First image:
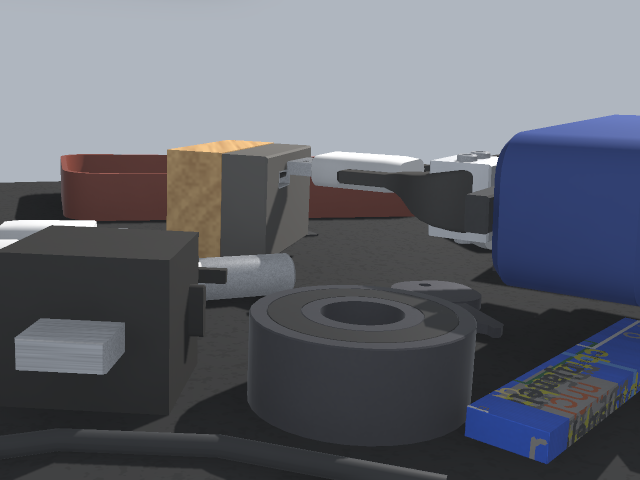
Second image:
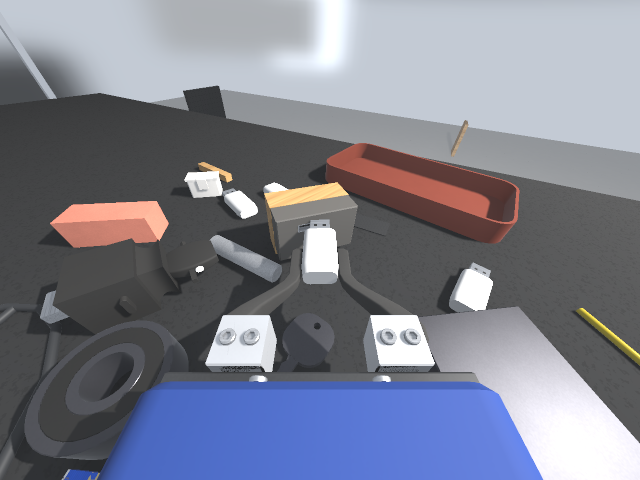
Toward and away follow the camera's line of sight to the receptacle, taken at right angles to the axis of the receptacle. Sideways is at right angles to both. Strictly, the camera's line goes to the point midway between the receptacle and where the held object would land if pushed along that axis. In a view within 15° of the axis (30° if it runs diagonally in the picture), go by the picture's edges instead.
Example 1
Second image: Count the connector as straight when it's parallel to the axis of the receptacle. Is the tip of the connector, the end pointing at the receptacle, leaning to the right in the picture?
Yes

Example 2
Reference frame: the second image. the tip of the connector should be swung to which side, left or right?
left

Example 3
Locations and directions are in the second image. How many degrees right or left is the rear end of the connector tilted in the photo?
19° left.

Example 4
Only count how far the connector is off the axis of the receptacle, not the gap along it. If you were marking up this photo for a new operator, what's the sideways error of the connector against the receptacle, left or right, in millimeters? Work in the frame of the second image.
Right, 8.3 mm

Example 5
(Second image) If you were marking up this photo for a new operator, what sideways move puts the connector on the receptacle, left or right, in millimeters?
Left, 8.3 mm

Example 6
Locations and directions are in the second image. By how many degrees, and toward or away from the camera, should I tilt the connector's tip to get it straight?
11 degrees, toward the camera.
